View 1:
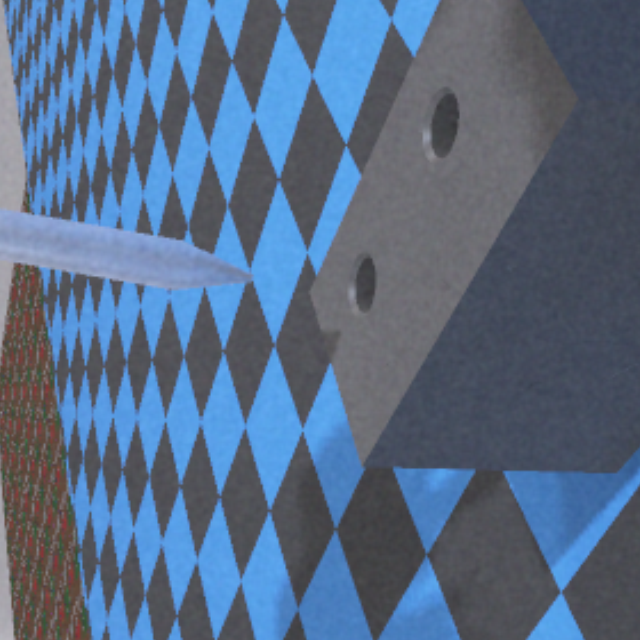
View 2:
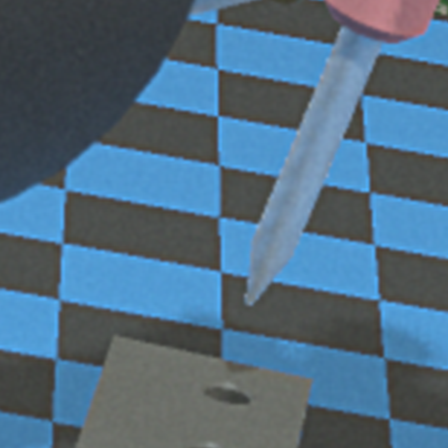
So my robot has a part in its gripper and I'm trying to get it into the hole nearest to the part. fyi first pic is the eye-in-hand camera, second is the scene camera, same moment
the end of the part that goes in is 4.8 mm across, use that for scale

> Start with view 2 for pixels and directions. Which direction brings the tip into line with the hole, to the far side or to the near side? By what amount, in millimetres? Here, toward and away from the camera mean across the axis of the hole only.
far side, 0.1 mm
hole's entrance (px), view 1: [361, 285]
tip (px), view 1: [252, 278]
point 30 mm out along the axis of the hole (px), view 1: [57, 272]
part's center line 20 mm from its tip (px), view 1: [47, 242]
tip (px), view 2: [248, 304]
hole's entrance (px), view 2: [228, 393]
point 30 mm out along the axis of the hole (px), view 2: [279, 146]
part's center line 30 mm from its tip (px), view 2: [347, 69]
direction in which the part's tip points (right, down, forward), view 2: [-0.34, 0.87, 0.36]
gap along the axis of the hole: 11.0 mm
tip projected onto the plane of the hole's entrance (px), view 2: [229, 393]
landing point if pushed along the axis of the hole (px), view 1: [361, 283]
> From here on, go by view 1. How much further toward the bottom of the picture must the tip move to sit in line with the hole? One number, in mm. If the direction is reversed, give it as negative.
0.2
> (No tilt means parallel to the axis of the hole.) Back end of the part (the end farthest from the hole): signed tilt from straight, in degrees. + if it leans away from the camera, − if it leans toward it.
7°
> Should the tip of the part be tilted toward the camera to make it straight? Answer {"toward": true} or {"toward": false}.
{"toward": false}
